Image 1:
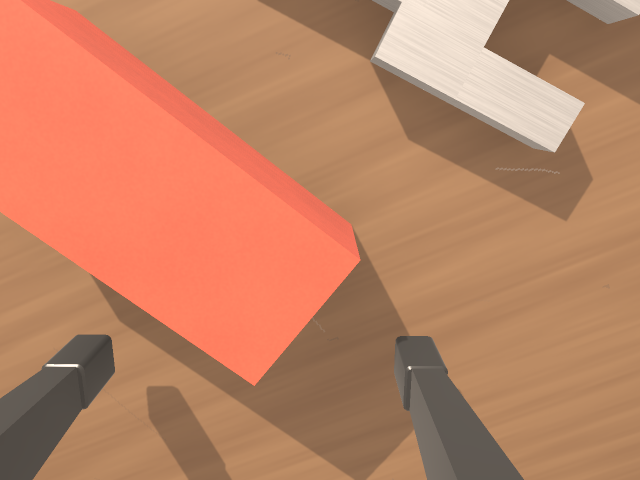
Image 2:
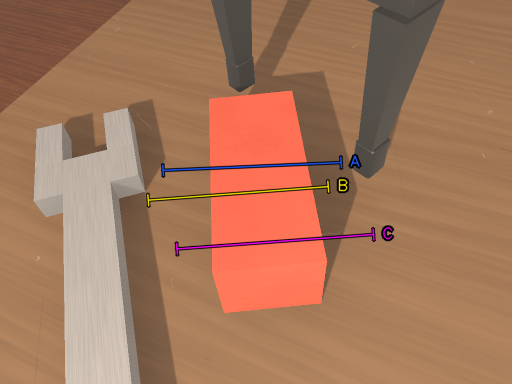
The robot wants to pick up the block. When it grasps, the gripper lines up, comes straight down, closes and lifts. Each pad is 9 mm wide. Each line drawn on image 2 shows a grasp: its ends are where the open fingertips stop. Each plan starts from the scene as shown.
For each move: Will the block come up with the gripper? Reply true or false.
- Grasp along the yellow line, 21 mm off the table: true
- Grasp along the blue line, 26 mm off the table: true
